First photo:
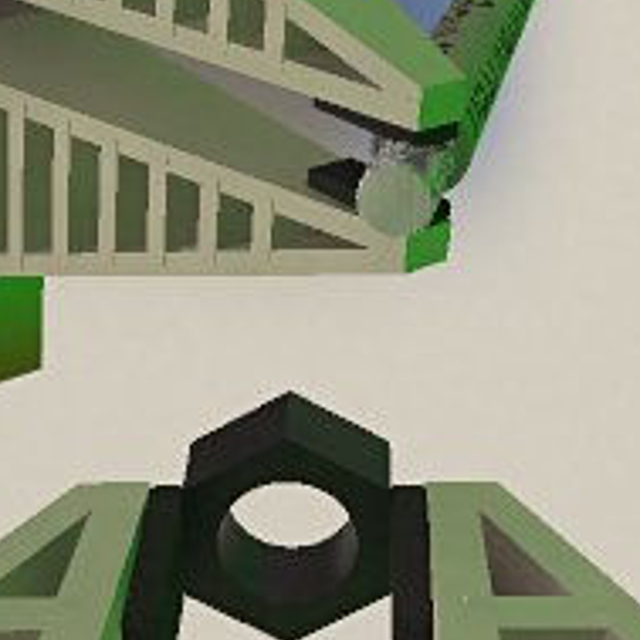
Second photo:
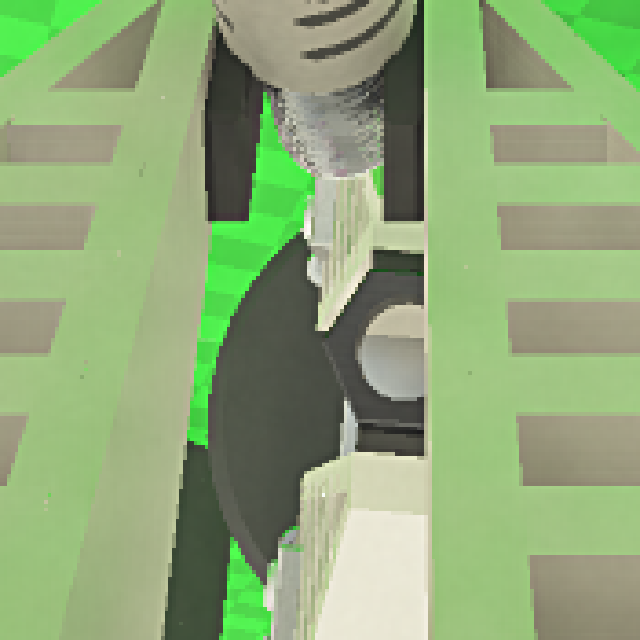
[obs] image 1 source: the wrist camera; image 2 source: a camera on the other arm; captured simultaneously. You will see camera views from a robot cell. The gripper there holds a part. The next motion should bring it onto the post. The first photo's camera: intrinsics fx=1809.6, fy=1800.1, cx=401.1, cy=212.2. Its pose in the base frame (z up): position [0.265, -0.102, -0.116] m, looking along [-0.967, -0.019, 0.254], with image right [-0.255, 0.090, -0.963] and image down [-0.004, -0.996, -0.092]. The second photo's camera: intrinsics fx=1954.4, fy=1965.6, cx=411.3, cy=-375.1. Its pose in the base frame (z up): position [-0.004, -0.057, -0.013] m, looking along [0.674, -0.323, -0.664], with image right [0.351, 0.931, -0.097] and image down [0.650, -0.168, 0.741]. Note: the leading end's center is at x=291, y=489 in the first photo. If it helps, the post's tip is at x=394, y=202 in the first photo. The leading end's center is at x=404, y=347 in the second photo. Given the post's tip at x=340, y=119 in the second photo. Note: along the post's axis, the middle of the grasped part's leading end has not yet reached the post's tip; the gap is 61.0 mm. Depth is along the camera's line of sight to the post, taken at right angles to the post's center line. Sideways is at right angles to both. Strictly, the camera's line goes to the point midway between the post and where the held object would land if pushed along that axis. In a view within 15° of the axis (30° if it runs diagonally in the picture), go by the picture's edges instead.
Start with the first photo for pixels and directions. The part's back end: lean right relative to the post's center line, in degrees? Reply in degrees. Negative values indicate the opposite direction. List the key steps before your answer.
Leading end at x=291, y=489
10 mm back along its center line: x=285, y=571
If it were straight, that would be at x=256, y=567
The difference has a component of 27.6 px right
At about 16.6 px/mm, that's 27.6 / 16.6 = 1.7 mm
Its back end leans asin(1.7 / 10) = 10° that way, so its leading end points left
So: 10
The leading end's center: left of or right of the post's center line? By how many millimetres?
Right, 2.3 mm
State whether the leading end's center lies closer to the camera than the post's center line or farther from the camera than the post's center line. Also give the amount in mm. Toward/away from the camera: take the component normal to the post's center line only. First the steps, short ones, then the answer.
The first photo: leading end at x=291, y=489, post at x=394, y=202
The second photo: leading end at x=404, y=347, post at x=340, y=119
Let g be the gap along the axis, d the offset away from the first photo's camera, and s the offset to the right in the first photo
s ≈ 2.3 mm
In the first photo it looks 19.9 mm out along the axis: 0.36 g + 0.93 d - 0.02 s = 19.9
In the second photo it looks 1.6 mm across the axis (right is positive): -0.99 d - 0.11 s = 1.6
Solving: g = 60.2 mm, d = -1.9 mm
So: Closer, 1.9 mm
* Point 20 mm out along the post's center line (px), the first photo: x=358, y=275
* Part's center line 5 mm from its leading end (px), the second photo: x=406, y=352
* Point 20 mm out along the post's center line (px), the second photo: x=362, y=225
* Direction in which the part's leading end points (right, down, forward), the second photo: [-0.04, -0.43, -0.90]
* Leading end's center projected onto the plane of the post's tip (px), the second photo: x=358, y=76
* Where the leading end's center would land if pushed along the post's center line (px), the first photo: x=424, y=196
